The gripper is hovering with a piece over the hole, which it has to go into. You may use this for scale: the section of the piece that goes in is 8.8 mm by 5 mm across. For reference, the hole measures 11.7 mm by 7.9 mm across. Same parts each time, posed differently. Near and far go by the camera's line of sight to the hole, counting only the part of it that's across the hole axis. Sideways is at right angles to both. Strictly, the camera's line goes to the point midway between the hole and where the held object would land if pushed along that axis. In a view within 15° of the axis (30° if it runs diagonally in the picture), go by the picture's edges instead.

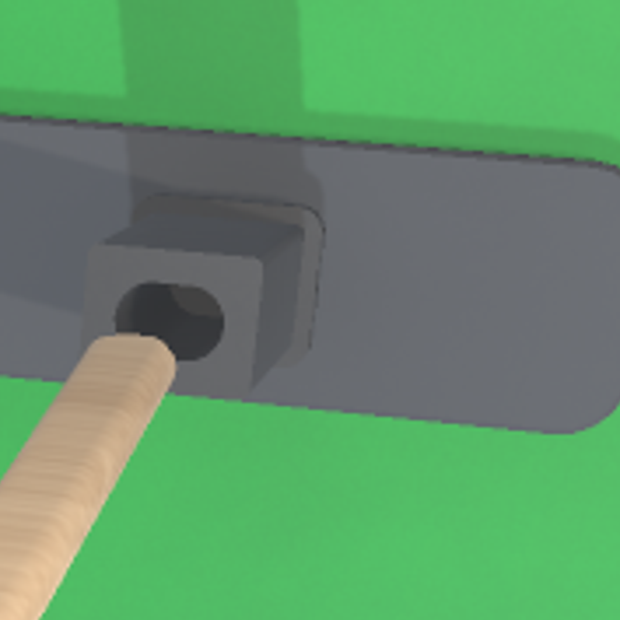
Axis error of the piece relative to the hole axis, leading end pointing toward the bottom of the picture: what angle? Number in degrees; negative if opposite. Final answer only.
-11
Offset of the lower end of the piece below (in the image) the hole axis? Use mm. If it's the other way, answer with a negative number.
-0.8
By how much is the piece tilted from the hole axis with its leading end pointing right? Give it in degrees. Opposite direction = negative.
1
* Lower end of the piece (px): (138,350)
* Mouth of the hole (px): (169,321)

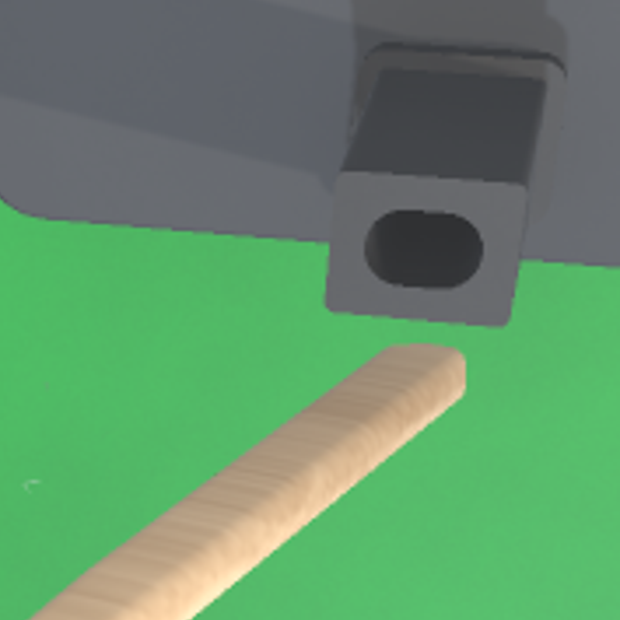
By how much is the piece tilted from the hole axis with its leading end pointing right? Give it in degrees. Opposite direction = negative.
18
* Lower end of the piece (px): (437,361)
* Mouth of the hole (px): (423,249)

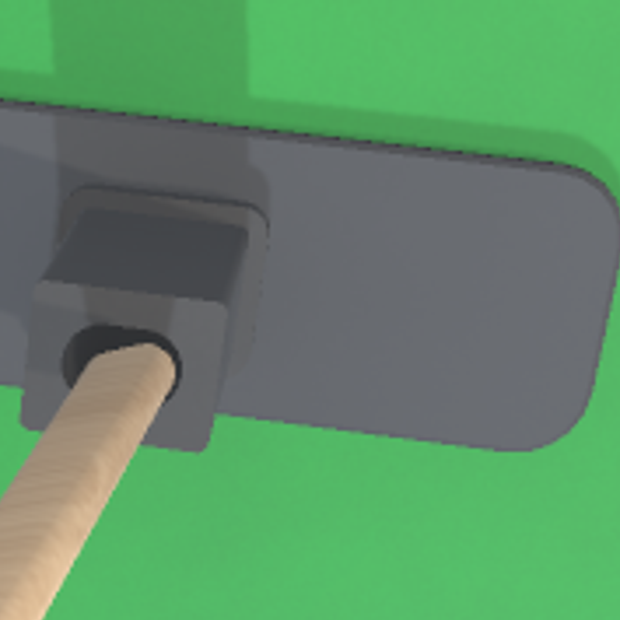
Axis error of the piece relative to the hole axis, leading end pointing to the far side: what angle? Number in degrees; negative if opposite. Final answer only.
-7
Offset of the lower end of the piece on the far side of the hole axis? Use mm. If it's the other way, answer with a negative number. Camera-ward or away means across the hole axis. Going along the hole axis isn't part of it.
-1.3
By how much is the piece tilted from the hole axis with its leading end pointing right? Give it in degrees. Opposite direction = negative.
4
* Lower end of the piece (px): (137,360)
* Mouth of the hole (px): (121,367)

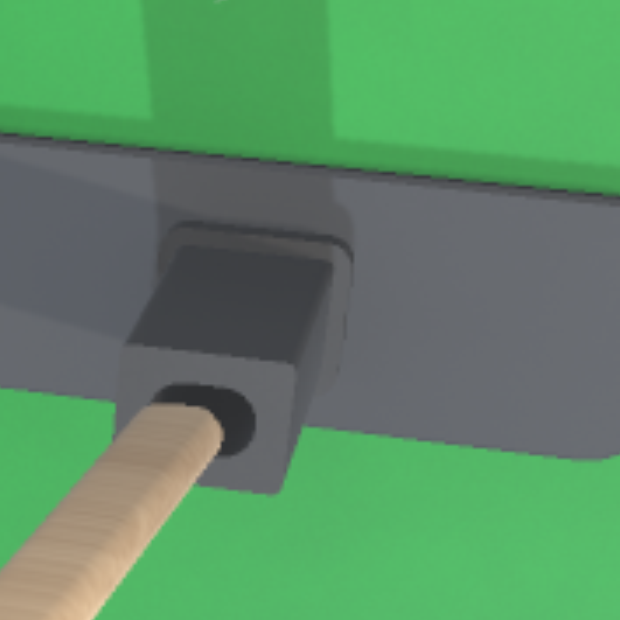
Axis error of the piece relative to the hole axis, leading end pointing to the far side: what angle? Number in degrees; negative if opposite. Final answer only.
2
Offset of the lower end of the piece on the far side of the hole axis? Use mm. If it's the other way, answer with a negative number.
-8.8
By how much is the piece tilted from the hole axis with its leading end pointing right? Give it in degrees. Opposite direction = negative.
5
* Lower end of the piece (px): (186,420)
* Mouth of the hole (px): (201,420)

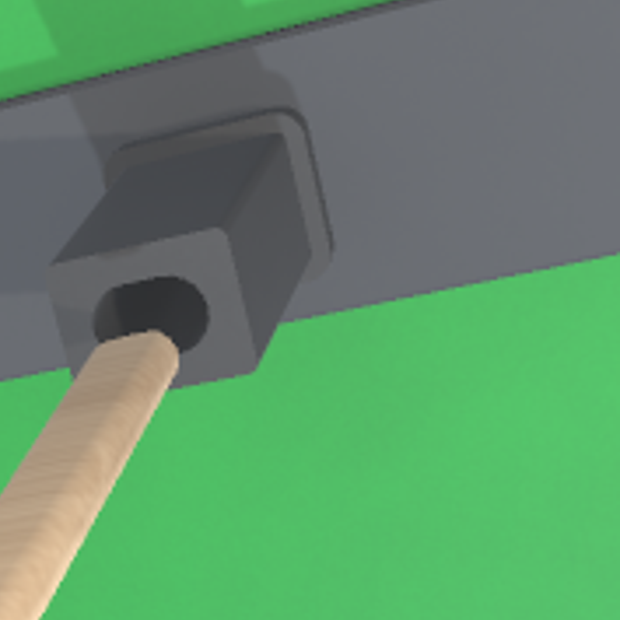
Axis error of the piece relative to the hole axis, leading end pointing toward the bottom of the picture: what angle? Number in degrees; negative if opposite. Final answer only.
-1
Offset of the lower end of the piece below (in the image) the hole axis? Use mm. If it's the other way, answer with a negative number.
0.6
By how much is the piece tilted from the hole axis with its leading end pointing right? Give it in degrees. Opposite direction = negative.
0
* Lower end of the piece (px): (142,348)
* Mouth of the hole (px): (150,319)

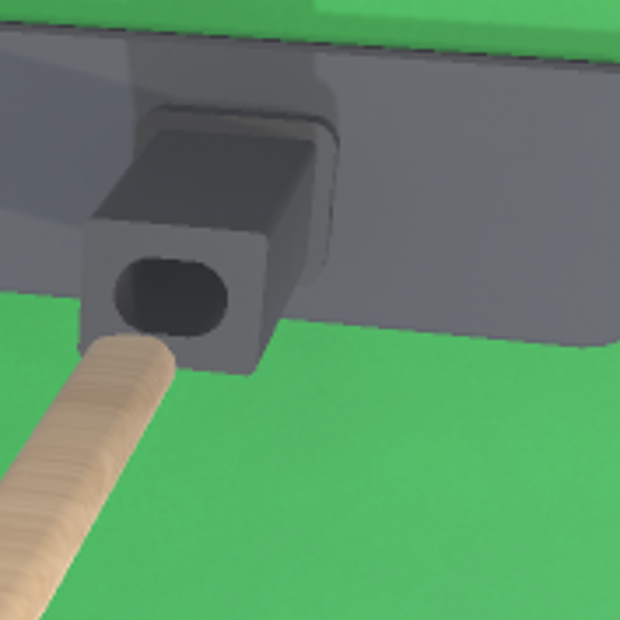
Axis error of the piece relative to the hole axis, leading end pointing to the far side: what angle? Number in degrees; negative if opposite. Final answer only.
0
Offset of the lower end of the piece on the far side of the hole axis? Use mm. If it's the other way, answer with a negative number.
0.0
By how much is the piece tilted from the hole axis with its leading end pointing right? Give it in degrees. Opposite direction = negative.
0
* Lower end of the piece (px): (138,350)
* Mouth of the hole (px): (170,297)

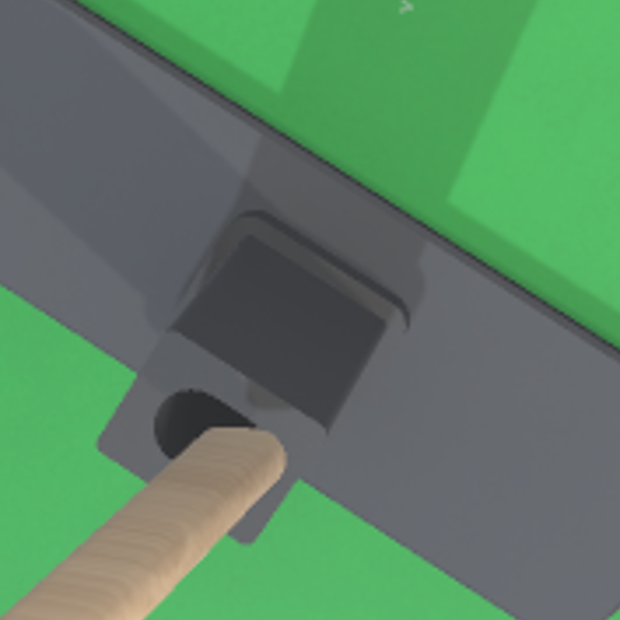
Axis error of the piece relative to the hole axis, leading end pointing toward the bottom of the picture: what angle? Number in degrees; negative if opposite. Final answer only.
3
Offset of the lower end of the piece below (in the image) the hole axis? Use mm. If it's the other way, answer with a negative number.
-1.2
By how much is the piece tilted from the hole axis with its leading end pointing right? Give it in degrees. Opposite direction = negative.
4
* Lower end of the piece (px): (252,444)
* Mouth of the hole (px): (209,439)

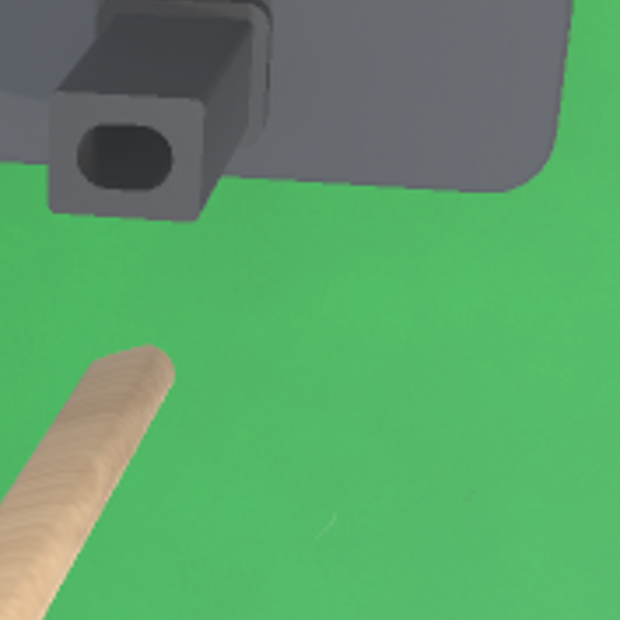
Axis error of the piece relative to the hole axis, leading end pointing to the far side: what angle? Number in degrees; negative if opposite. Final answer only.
2
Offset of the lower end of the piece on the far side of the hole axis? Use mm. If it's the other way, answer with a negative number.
-8.1
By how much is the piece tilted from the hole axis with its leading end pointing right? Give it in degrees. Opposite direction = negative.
1
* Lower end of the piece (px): (137,362)
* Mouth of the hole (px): (124,157)
